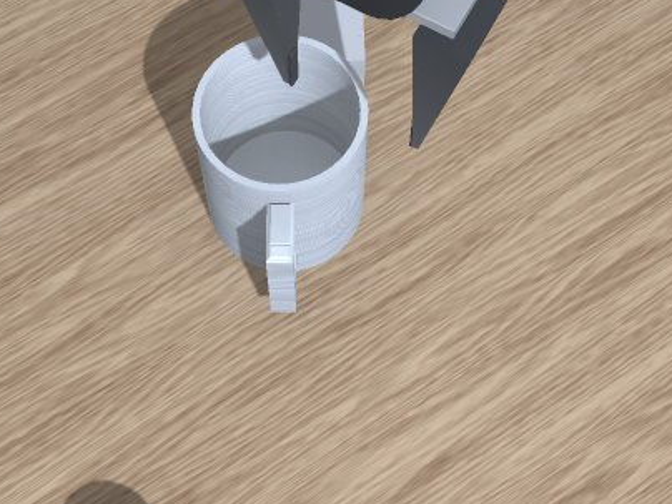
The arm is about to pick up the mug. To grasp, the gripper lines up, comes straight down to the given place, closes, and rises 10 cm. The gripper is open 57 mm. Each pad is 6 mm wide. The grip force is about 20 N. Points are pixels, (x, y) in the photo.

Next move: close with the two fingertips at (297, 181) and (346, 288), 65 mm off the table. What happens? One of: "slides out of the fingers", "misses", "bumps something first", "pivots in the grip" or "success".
success
